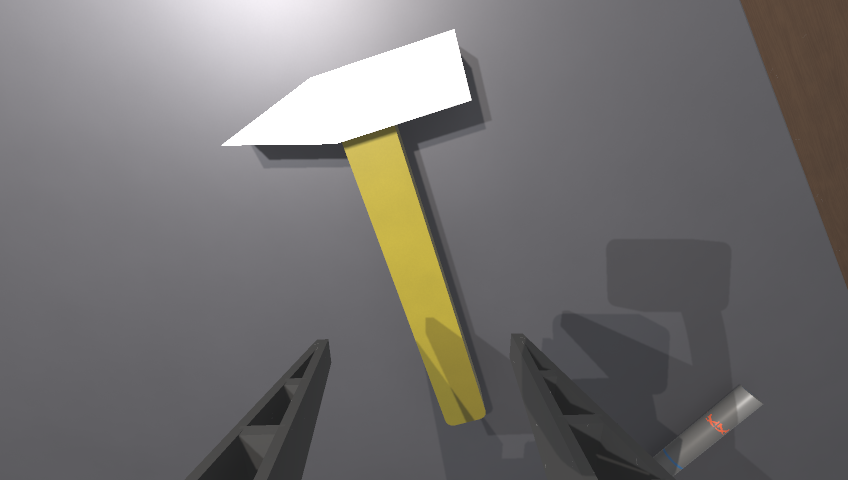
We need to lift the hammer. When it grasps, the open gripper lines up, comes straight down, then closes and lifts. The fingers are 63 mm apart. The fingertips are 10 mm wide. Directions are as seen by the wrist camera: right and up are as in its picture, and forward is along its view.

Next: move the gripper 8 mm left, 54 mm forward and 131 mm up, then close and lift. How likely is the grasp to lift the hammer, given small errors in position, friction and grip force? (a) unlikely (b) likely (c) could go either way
a

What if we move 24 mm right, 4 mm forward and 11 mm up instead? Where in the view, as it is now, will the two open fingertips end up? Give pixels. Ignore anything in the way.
(400, 317) and (575, 312)

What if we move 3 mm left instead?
(321, 351) and (501, 345)

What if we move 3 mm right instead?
(338, 351) and (518, 345)

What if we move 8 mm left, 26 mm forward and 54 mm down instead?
(325, 463) and (476, 457)

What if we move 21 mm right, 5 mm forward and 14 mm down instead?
(391, 384) and (565, 378)

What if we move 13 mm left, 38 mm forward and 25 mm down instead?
(320, 383) and (462, 379)

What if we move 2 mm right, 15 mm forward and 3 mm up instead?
(345, 332) and (507, 327)

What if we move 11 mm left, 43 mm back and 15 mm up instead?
(237, 339) and (502, 332)
